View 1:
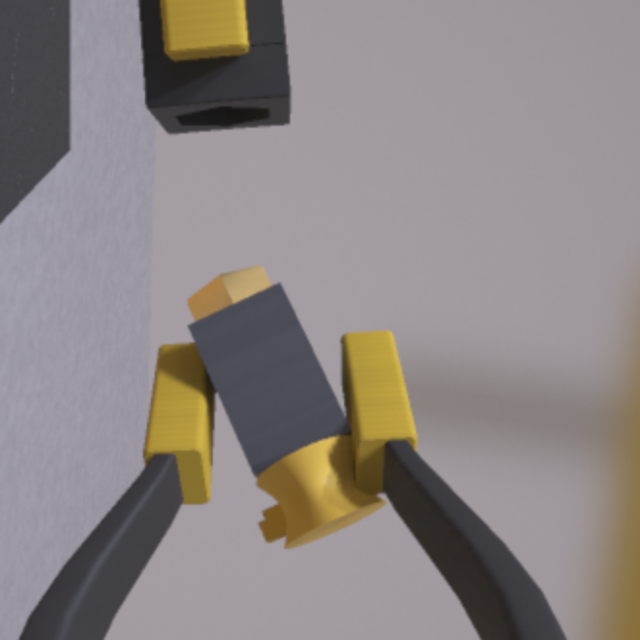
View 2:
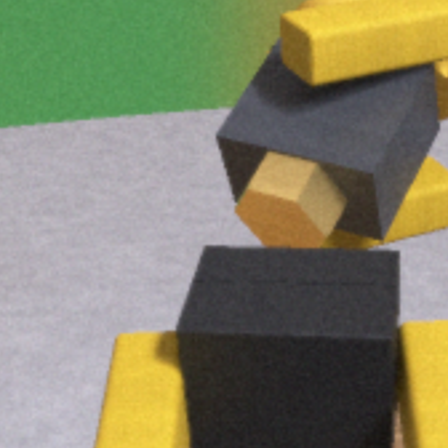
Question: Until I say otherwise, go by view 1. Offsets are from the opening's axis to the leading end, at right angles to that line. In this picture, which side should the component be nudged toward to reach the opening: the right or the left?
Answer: It should be nudged toward the right.

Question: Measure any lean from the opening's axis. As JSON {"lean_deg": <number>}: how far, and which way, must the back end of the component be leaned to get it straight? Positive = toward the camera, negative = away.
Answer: {"lean_deg": -22}

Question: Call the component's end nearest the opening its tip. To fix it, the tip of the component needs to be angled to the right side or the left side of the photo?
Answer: It needs to be angled to the right side.

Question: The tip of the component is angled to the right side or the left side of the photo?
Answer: It is angled to the left side.

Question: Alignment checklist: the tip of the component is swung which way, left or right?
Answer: left

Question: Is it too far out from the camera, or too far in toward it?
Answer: Too far out from the camera, 9.1 mm.
